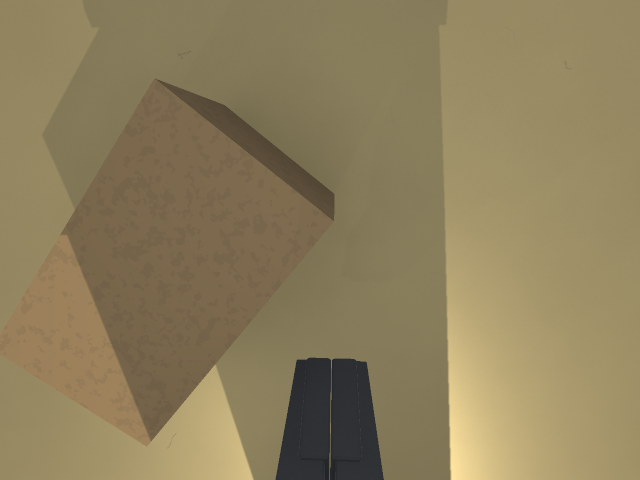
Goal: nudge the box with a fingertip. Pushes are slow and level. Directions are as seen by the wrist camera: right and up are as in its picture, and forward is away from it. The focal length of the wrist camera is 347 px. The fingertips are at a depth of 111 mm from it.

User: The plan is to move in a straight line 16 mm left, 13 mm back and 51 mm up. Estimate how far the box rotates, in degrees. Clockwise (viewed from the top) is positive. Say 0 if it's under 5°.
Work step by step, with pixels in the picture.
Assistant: The push goes from (331, 373) to (276, 211).
In the picture, it goes mostly up.
The center of mass is at (189, 259). Projected to the push's height, it's at (181, 265).
The push's line passes right of the center of mass.
Pushing up, right of the center of mass, turns it counterclockwise.
Answer: -26

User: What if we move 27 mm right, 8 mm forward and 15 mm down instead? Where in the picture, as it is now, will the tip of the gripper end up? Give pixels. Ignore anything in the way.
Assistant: (410, 407)

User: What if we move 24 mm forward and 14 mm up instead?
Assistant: (329, 314)

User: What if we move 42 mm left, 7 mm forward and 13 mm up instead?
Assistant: (208, 327)
